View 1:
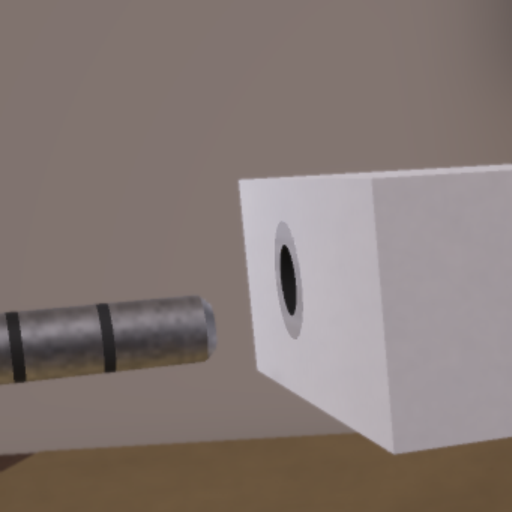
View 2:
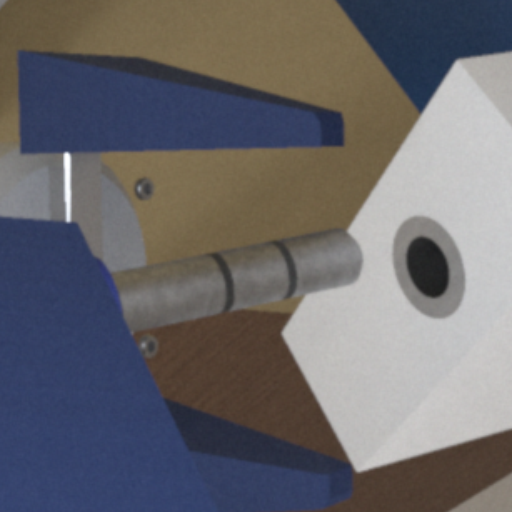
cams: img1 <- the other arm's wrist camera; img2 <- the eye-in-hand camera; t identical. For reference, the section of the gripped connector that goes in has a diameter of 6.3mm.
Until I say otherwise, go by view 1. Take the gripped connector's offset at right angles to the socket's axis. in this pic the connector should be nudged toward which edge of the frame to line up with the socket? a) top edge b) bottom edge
a

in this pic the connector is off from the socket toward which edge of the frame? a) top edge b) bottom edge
b

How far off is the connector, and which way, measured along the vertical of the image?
3.8 mm toward the bottom
